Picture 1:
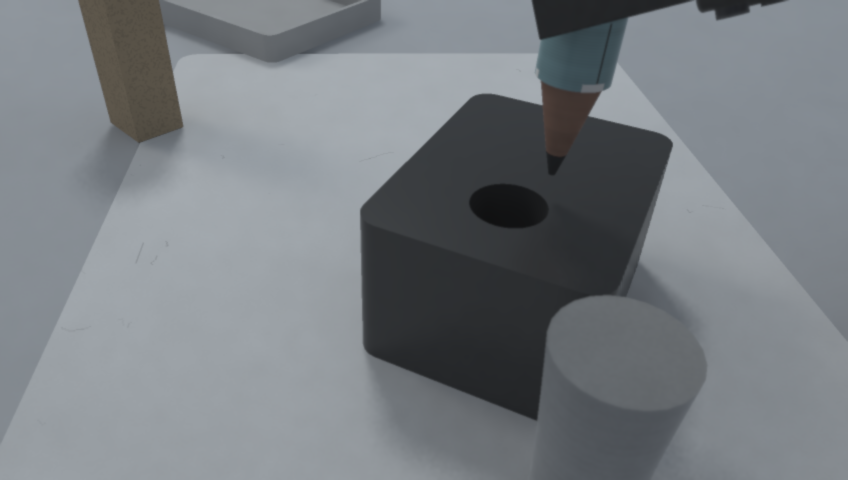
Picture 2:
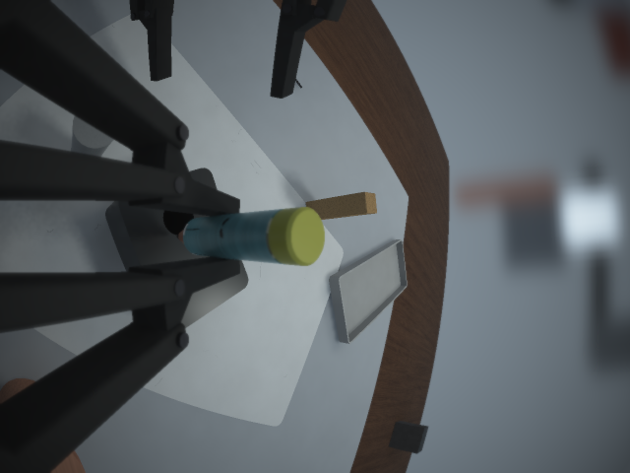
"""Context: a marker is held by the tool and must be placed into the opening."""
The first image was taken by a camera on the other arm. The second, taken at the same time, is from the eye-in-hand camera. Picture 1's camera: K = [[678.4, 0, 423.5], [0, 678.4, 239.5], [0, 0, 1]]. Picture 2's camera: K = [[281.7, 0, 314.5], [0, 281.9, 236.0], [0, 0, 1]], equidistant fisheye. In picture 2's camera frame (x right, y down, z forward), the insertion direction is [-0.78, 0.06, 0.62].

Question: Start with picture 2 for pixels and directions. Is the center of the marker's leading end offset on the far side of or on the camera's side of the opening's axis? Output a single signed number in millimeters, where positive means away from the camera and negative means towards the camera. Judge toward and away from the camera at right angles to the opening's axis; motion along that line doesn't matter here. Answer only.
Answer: -5.9

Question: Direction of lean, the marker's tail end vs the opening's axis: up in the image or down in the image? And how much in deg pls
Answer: 3° down

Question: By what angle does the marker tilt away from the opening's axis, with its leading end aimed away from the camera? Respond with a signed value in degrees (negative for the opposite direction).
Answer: 1

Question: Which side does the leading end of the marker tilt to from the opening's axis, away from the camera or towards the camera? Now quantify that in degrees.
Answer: 1° away
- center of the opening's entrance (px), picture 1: [508, 205]
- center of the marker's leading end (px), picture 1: [551, 173]
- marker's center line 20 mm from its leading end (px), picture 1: [568, 98]
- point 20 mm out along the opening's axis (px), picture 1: [518, 133]
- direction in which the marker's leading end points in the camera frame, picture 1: [-0.08, 0.82, 0.57]
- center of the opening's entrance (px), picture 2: [178, 217]
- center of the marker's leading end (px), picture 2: [178, 236]
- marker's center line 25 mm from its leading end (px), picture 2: [199, 236]
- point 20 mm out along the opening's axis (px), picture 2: [194, 213]
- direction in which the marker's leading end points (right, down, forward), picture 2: [-0.78, 0.00, 0.62]
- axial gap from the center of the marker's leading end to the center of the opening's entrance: 6.6 mm
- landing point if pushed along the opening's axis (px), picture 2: [173, 237]
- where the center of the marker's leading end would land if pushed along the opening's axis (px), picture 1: [547, 195]
